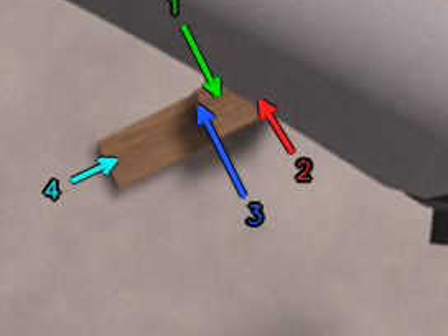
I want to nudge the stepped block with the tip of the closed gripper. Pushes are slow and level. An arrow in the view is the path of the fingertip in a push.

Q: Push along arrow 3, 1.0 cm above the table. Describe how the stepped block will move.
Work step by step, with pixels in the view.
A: The push goes from (243, 194) to (199, 108).
In the view, it goes mostly up.
The center of mass is at (216, 110).
The push's line passes left of the center of mass.
Pushing up, left of the center of mass, turns it clockwise.
Answer: It slides, and turns clockwise by about 50° (seen from above).
